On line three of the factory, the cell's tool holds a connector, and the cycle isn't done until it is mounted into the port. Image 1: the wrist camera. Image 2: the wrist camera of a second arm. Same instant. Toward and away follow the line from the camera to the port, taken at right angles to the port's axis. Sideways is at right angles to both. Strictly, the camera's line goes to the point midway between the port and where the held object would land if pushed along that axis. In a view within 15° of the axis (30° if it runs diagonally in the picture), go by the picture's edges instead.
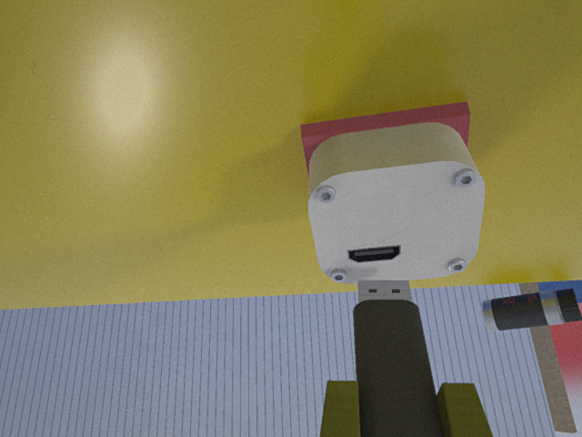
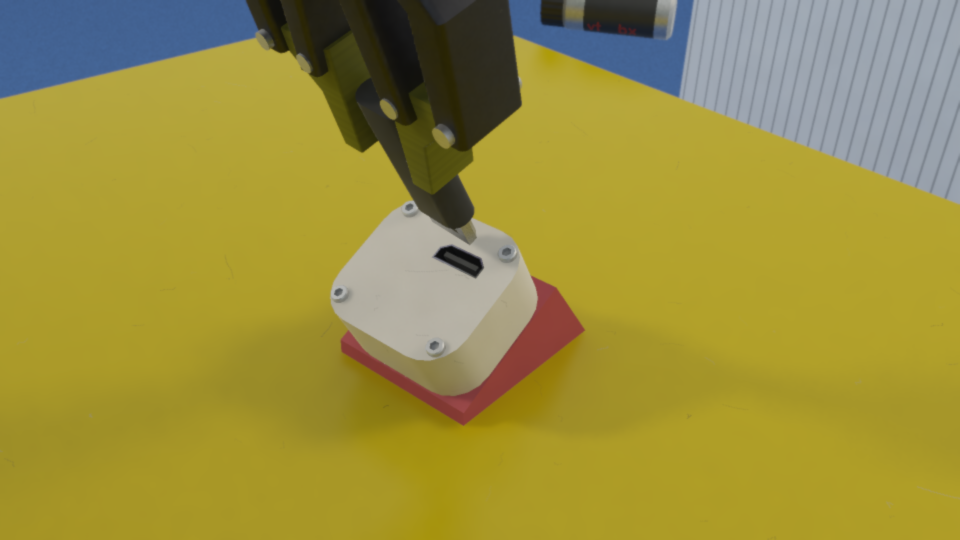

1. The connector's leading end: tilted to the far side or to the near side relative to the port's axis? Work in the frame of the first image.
far side
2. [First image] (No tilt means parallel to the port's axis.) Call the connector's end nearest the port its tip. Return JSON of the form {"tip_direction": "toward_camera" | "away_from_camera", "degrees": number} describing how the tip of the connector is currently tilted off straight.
{"tip_direction": "away_from_camera", "degrees": 2}
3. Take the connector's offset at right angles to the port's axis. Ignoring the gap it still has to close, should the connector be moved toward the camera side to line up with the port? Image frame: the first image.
Yes
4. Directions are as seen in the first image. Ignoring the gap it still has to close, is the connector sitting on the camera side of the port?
No
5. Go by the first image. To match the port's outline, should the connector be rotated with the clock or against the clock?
against
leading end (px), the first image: [382, 285]
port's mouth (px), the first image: [374, 254]
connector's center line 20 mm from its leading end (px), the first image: [389, 345]
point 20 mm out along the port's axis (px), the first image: [382, 309]
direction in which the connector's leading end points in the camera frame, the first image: [0.07, -0.62, 0.78]
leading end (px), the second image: [456, 227]
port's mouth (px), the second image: [460, 259]
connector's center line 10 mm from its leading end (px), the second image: [444, 205]
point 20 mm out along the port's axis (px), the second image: [435, 213]
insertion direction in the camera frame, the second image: [0.28, 0.55, 0.79]
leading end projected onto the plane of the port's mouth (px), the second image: [466, 245]
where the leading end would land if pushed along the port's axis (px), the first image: [379, 264]
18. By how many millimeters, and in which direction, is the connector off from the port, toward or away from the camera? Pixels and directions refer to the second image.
3 mm away from the camera
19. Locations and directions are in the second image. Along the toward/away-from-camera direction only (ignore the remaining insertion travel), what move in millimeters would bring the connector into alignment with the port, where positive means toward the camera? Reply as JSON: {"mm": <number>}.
{"mm": 3}
